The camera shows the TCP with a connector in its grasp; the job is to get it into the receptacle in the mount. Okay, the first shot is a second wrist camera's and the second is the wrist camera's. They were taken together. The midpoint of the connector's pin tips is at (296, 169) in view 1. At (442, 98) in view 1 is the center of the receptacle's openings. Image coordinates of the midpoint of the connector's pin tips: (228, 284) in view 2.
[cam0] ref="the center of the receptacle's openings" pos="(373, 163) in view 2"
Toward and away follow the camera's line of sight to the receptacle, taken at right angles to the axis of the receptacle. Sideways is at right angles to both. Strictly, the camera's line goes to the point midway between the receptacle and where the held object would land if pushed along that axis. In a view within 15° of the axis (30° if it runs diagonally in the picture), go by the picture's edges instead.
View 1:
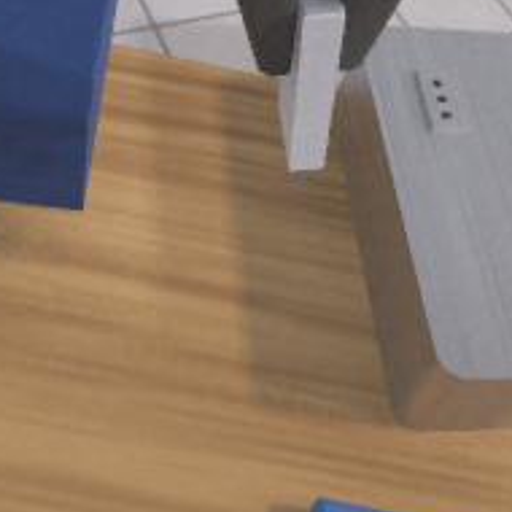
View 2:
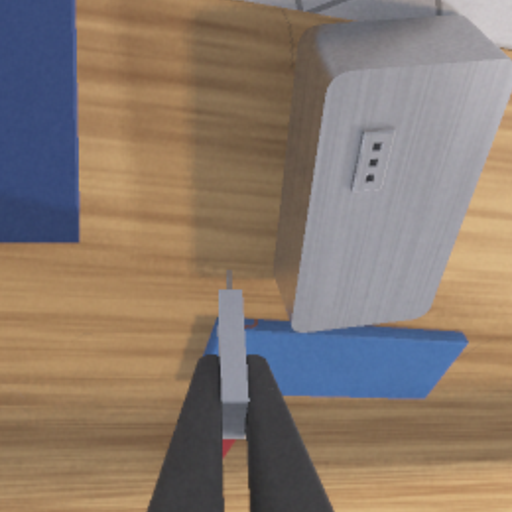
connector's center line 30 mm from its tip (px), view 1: (313, 10)
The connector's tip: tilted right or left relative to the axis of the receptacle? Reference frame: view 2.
right
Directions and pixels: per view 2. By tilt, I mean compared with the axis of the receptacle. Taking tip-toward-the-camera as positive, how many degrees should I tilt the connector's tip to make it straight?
4.1 degrees
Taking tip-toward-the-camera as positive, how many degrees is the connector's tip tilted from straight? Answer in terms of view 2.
-4.1 degrees
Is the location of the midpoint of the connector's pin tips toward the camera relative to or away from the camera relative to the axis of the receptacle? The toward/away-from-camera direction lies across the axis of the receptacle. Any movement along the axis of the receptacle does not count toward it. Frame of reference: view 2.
away
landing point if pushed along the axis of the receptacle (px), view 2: (222, 262)
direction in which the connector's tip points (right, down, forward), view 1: [0.00, 0.59, 0.81]
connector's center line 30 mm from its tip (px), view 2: (233, 400)
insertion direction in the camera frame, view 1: [-0.16, 0.59, 0.79]
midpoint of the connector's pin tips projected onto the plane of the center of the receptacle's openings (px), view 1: (285, 199)
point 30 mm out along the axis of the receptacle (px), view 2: (434, 263)
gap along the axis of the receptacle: 7.2 mm
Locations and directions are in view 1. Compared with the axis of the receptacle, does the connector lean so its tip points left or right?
right
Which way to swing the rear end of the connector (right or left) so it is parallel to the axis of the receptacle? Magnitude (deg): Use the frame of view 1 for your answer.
right, 8.2°
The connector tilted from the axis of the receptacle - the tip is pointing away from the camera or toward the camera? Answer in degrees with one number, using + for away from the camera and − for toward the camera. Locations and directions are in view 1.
4.3
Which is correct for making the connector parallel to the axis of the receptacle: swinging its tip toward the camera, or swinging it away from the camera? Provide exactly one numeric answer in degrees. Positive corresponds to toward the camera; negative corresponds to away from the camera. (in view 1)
4.3
